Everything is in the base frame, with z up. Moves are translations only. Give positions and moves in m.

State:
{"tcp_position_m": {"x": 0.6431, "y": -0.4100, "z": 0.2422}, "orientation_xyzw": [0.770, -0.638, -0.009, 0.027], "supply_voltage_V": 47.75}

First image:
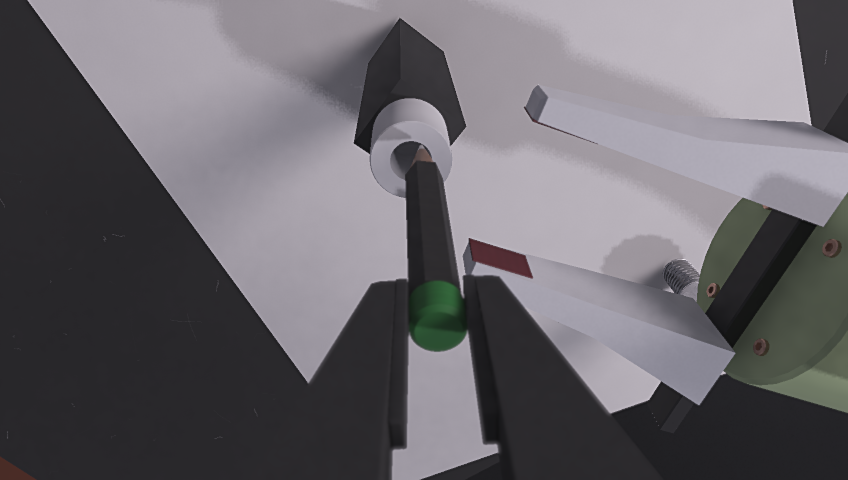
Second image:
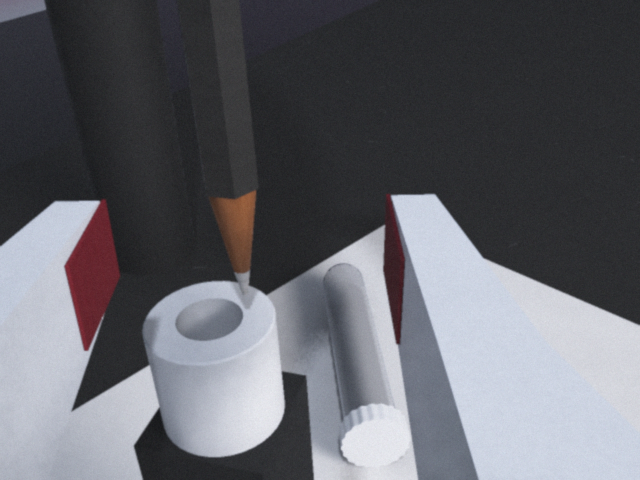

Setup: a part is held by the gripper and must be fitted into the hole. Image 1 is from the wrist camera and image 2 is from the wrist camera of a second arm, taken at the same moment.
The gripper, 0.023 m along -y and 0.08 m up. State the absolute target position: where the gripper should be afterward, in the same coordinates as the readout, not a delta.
{"x": 0.6431, "y": -0.4330, "z": 0.3222}
